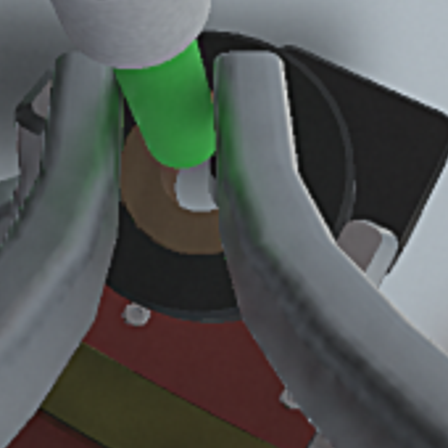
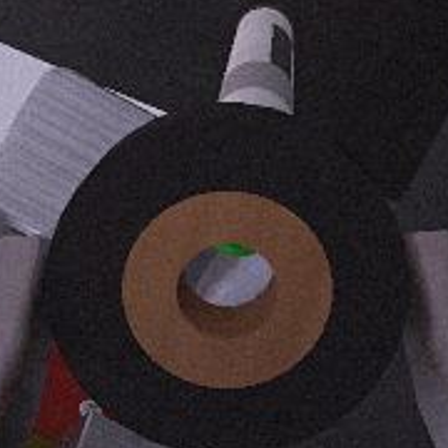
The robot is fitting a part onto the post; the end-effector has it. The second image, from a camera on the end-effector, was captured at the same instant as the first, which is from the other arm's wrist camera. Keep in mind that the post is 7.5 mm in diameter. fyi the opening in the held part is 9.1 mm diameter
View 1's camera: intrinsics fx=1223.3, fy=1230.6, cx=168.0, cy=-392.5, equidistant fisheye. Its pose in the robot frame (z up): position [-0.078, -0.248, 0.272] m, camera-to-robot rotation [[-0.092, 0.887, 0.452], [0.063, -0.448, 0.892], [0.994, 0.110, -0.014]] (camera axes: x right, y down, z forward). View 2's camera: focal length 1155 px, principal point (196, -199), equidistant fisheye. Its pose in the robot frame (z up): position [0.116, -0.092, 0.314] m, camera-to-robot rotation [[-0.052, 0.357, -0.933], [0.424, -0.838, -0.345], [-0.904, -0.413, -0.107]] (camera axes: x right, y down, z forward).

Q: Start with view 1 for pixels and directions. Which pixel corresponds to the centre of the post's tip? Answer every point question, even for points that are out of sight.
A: (184, 138)

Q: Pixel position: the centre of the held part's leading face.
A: (201, 170)

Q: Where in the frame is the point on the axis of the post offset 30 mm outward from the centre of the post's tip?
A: (213, 216)

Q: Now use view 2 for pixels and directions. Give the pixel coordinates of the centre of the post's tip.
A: (239, 230)

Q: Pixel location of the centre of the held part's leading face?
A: (228, 263)

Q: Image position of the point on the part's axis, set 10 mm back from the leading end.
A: (227, 288)

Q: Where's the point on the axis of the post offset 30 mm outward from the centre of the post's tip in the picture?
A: (223, 347)

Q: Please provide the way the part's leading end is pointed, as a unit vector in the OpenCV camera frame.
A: [0.03, 0.16, 0.99]

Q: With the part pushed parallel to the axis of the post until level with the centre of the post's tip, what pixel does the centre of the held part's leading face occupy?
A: (233, 228)

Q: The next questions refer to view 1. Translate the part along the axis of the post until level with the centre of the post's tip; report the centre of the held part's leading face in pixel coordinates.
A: (191, 140)

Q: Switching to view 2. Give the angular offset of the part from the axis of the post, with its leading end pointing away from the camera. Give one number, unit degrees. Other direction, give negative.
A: 8

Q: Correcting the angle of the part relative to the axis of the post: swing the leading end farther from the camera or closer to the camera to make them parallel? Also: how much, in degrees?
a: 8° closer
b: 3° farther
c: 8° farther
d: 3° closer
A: a

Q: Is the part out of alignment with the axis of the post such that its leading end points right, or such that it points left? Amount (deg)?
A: left, 2°

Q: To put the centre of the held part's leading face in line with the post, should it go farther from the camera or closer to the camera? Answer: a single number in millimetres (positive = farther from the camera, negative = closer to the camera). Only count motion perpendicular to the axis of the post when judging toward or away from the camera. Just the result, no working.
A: 0.1
